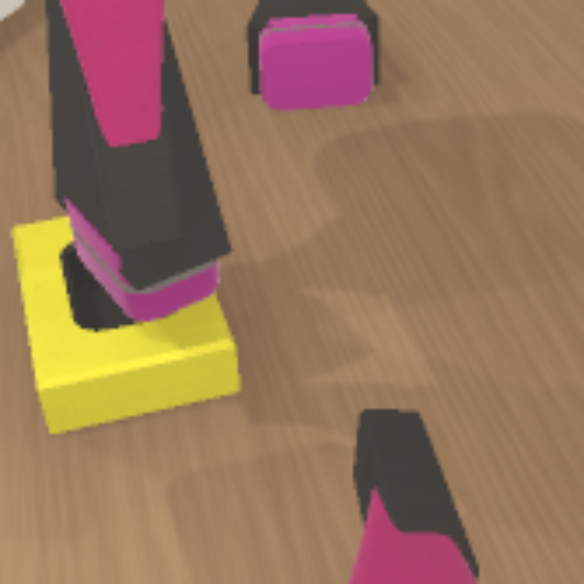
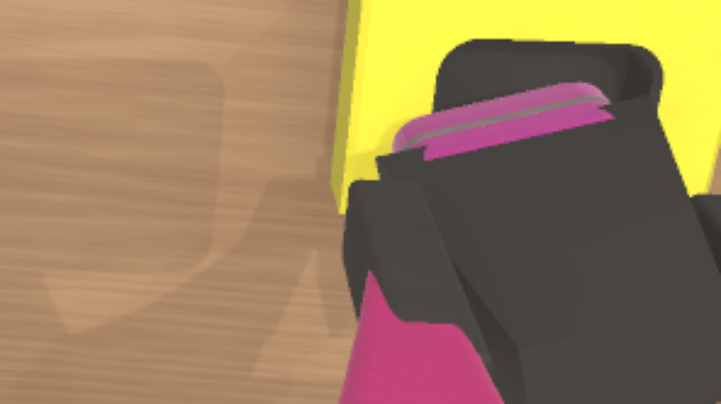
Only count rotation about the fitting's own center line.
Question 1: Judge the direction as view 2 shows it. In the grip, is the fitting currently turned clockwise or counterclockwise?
counterclockwise
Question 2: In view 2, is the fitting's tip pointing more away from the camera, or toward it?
away
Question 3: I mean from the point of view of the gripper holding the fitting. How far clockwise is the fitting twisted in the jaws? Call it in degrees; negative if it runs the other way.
-17
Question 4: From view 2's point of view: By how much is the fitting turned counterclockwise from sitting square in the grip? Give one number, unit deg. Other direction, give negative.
+17
